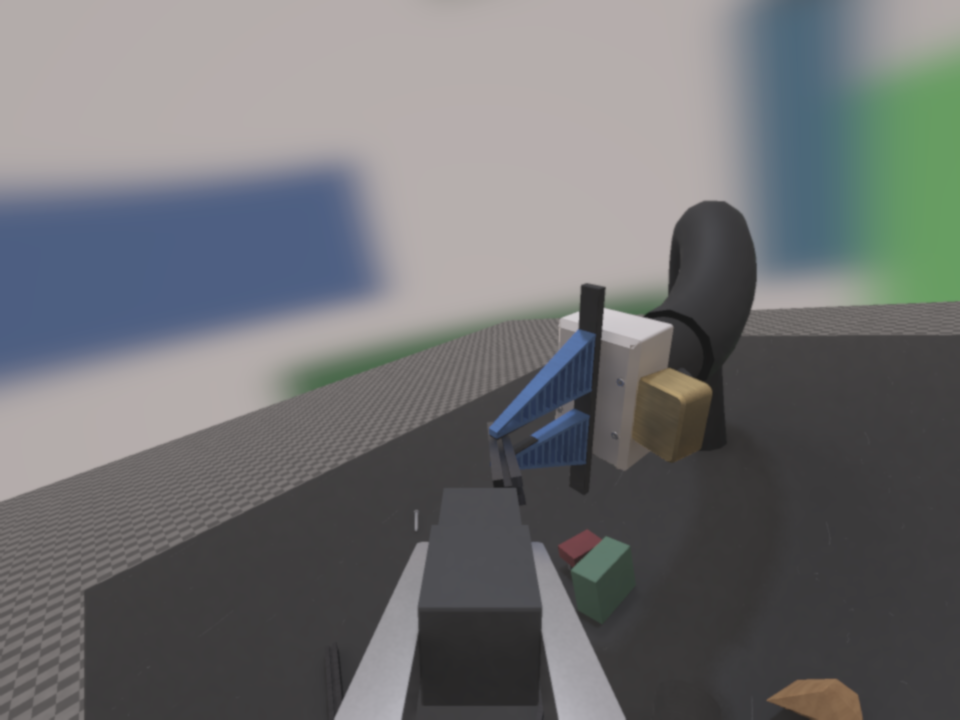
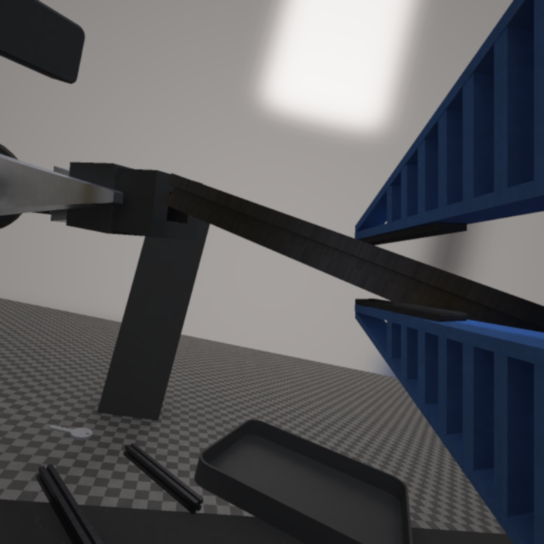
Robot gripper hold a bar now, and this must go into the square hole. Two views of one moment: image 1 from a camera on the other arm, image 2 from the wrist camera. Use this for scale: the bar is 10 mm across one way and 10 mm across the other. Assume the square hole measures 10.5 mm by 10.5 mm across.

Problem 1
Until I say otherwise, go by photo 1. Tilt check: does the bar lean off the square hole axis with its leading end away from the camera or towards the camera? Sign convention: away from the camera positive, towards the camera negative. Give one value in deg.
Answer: -12
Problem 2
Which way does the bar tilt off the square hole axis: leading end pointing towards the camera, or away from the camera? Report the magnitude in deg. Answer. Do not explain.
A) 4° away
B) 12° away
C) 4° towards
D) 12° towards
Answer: D
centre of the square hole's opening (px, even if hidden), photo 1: (479, 519)
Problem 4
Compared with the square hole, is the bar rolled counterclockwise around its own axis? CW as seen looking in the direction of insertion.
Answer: no
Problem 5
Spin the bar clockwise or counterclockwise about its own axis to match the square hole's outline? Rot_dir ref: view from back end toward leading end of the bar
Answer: counterclockwise
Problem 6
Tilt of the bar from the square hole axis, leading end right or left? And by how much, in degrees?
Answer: right, 1°
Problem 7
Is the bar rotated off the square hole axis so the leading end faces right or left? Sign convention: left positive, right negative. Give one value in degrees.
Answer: -1
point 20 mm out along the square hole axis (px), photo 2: (220, 213)
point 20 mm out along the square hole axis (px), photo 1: (479, 487)
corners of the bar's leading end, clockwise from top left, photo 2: (171, 172), (192, 184), (181, 211), (160, 202)
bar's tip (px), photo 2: (176, 192)
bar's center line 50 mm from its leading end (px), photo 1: (501, 455)
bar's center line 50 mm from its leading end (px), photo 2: (306, 244)
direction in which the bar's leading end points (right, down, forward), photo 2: [-0.81, -0.38, 0.45]
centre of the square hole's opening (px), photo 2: (178, 208)
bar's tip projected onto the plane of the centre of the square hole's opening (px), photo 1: (511, 507)
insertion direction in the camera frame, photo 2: [-0.86, -0.18, 0.48]
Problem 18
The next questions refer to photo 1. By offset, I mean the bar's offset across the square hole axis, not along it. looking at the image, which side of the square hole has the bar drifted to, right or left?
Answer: right
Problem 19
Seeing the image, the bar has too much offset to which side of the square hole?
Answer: The right
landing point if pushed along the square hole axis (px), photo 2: (158, 191)
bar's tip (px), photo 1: (509, 492)
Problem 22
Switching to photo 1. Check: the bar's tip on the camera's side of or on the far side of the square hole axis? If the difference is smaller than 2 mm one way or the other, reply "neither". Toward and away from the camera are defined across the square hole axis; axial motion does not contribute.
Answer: camera's side
